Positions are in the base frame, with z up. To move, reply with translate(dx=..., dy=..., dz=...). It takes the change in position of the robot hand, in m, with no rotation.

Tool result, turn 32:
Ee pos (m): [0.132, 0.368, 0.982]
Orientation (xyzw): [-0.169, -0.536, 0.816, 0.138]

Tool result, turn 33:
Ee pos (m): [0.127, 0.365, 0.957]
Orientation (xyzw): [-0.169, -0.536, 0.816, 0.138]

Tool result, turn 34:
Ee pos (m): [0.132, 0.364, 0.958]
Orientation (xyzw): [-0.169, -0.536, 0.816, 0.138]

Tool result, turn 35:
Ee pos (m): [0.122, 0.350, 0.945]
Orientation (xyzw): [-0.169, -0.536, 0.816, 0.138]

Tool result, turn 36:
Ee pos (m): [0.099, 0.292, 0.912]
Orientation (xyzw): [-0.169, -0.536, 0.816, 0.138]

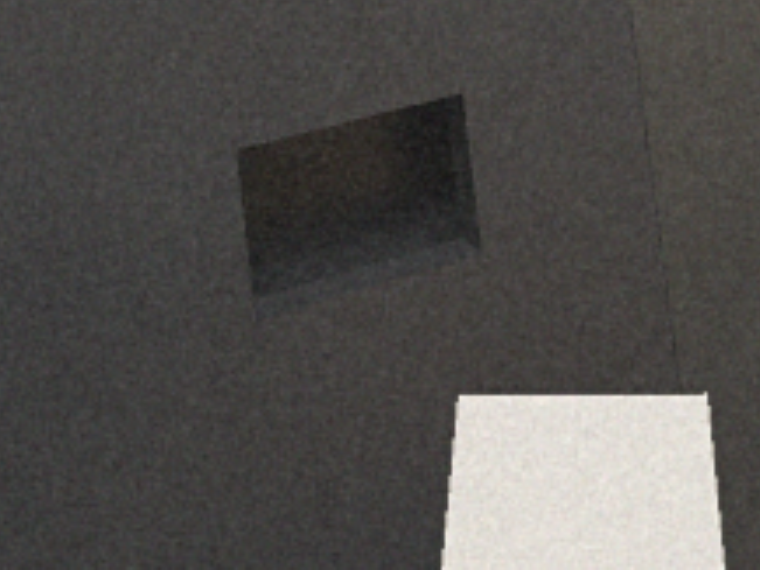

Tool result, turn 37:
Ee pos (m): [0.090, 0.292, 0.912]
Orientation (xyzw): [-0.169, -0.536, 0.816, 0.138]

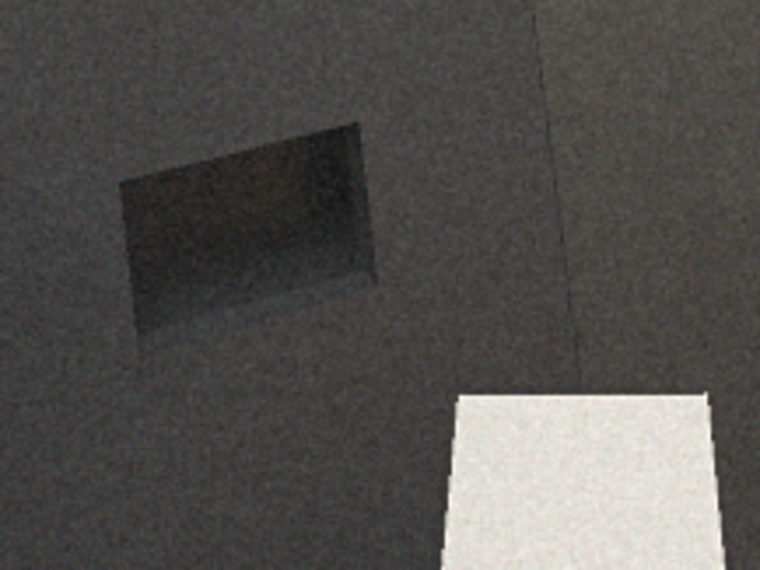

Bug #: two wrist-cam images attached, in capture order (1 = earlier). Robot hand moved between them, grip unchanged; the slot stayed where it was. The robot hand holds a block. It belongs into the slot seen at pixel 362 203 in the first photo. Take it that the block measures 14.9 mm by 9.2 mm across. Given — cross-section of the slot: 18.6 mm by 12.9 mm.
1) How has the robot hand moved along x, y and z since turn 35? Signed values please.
[-0.032, -0.058, -0.033]
